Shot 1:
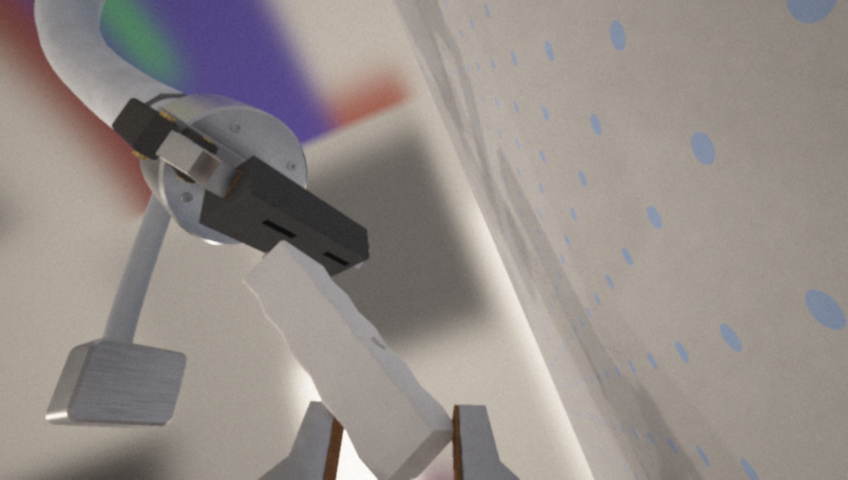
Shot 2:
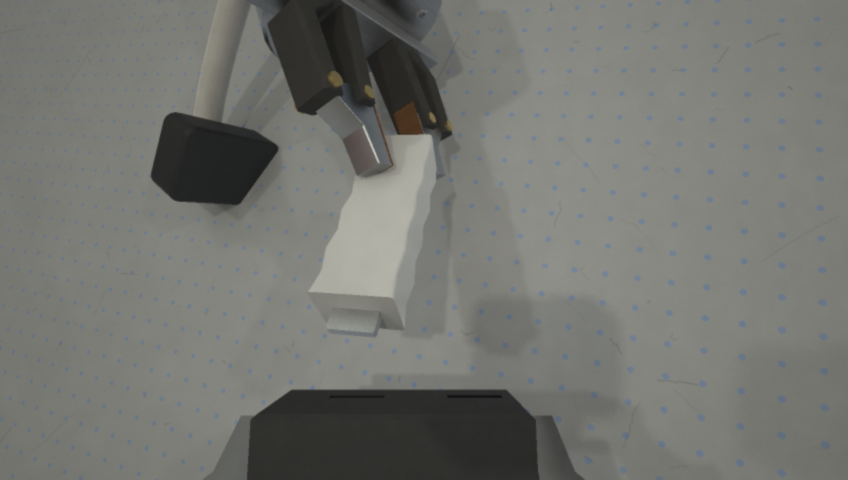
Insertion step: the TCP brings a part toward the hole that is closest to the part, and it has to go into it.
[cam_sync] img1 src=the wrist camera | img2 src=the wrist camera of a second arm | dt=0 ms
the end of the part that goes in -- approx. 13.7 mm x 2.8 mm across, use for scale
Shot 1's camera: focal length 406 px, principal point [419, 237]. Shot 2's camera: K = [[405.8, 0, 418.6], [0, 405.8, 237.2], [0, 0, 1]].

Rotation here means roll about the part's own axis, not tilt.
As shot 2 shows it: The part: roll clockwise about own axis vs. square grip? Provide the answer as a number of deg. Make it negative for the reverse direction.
26

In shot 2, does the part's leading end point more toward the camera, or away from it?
Toward

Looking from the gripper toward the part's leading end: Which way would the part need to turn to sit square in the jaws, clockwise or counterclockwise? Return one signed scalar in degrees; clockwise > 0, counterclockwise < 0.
26

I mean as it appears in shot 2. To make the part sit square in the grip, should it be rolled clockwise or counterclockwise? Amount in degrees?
26° counterclockwise
